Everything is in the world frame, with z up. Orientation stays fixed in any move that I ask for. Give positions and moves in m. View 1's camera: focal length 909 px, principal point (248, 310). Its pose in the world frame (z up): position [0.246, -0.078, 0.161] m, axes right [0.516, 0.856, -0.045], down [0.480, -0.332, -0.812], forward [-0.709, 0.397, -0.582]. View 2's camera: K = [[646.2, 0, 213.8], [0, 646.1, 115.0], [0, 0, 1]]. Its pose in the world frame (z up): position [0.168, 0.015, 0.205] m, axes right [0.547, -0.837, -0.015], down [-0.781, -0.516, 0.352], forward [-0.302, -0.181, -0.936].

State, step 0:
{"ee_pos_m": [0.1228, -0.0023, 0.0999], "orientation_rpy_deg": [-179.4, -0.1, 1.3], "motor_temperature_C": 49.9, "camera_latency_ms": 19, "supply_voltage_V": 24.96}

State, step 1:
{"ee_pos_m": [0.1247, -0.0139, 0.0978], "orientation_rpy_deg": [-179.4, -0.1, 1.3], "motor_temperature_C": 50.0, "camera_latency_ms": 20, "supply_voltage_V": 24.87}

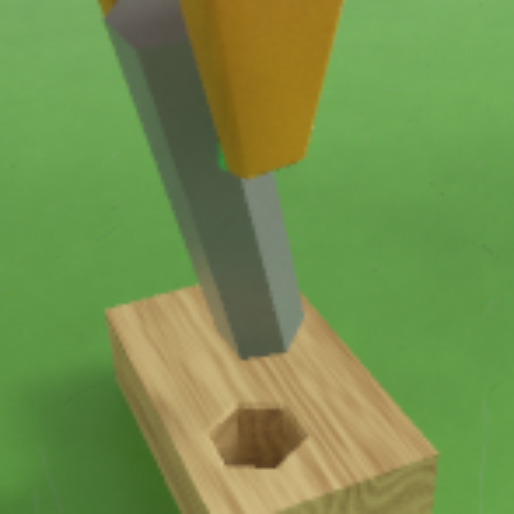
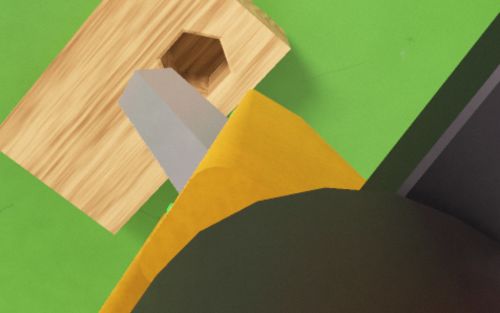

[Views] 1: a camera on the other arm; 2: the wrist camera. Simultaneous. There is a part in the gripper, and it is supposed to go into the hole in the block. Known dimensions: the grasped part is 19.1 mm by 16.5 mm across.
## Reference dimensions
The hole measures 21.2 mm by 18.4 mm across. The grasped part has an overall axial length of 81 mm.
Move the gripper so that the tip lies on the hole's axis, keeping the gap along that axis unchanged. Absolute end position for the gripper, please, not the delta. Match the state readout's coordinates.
[0.1324, -0.0209, 0.0978]
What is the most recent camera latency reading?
20 ms
